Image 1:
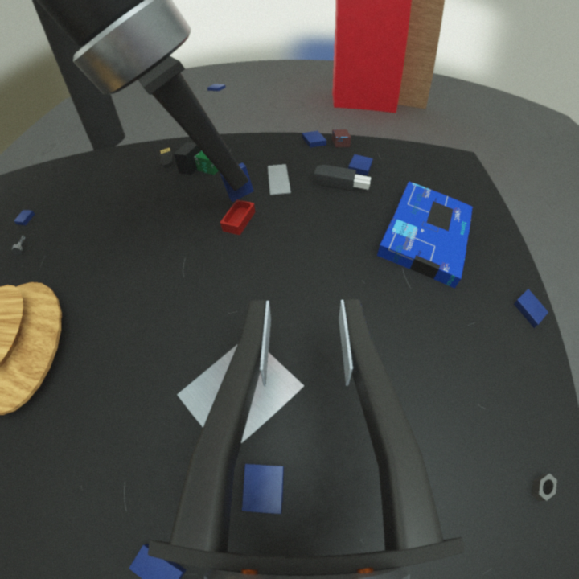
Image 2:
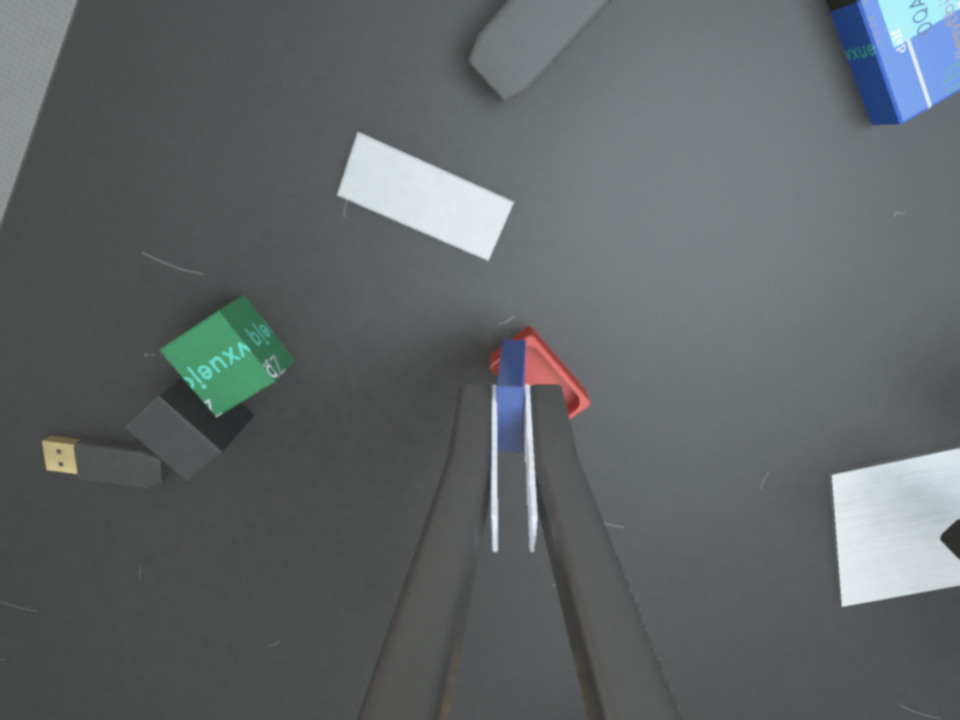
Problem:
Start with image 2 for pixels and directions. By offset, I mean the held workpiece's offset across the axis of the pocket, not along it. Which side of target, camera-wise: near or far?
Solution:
Near.

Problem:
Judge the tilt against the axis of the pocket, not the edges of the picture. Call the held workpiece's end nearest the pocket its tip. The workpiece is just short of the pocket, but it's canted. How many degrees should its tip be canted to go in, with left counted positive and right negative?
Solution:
+5°

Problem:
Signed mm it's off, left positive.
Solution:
7.4 mm

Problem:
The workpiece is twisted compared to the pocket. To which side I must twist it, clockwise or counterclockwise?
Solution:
Counterclockwise

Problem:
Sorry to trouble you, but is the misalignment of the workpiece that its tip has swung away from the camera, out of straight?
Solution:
No

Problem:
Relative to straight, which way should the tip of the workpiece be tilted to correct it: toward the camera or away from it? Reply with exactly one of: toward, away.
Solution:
away
